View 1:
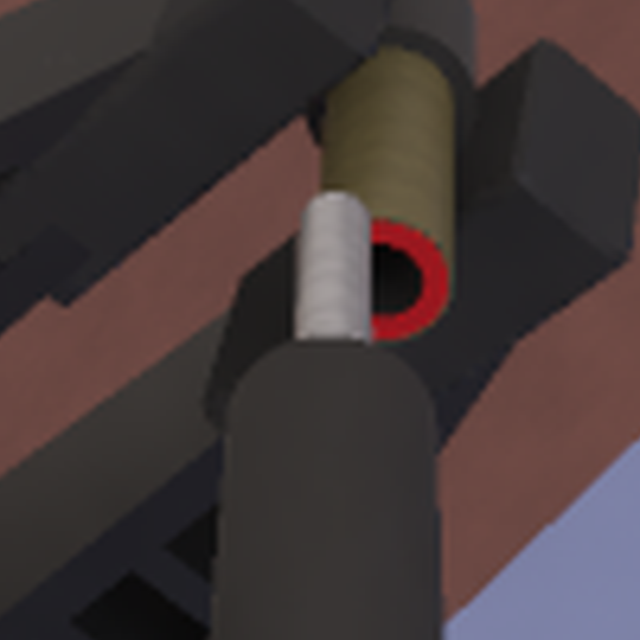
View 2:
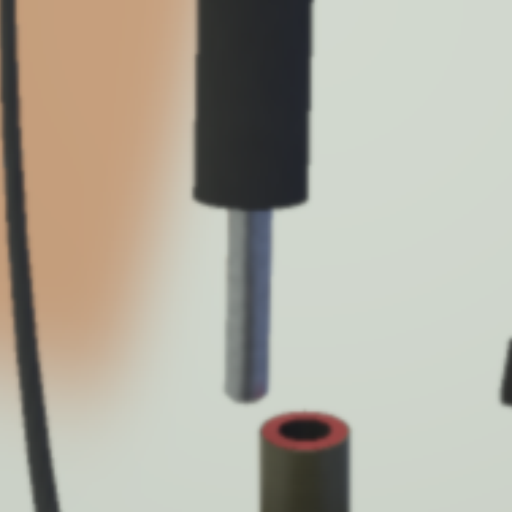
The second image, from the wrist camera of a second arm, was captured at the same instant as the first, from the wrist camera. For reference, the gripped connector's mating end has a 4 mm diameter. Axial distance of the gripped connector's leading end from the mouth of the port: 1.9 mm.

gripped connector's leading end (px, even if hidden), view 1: [336, 218]
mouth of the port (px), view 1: [381, 280]
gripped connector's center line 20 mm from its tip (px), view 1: [331, 453]
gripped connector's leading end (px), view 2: [246, 398]
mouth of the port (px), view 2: [304, 430]
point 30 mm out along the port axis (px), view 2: [304, 88]
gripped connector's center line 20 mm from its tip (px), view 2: [251, 175]
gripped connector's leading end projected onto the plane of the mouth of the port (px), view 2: [246, 419]
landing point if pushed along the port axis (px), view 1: [337, 199]
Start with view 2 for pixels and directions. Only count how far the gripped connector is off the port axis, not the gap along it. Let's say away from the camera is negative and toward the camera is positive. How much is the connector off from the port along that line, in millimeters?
-2 mm
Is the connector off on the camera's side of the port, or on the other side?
the other side
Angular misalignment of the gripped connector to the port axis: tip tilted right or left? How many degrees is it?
1° left
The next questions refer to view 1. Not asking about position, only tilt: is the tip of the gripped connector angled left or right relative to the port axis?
left
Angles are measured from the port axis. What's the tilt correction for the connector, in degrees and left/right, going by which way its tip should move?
2° right
